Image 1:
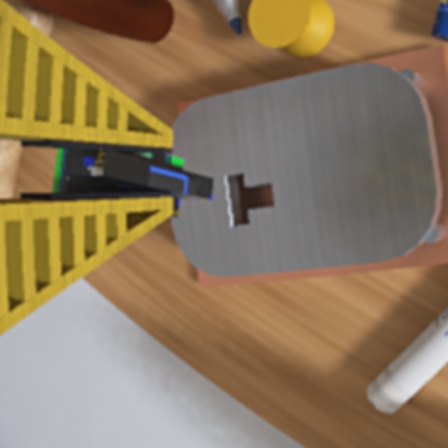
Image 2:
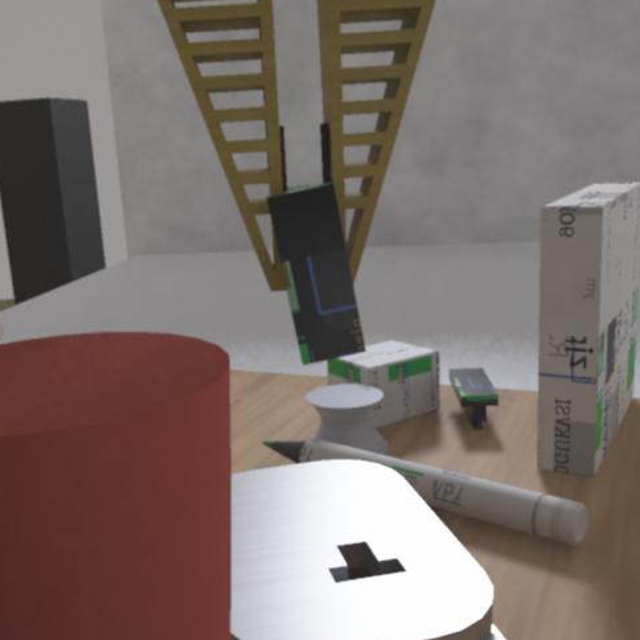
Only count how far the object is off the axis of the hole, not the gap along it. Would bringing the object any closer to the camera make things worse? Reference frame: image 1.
Yes
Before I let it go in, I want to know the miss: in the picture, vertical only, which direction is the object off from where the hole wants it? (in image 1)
Up
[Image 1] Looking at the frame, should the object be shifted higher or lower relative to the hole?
Lower
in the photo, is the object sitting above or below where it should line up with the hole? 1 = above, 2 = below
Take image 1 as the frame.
1
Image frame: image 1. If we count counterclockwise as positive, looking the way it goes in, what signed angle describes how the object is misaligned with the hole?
-9°
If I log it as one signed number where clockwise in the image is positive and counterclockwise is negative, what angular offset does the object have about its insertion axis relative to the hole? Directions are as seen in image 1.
9°
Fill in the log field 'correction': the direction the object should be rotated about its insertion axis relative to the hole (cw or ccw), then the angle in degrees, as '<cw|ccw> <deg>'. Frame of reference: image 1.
ccw 9
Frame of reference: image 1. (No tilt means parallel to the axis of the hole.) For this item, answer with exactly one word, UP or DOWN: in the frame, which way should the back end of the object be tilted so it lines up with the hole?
DOWN
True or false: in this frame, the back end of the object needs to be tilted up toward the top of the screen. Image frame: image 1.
False
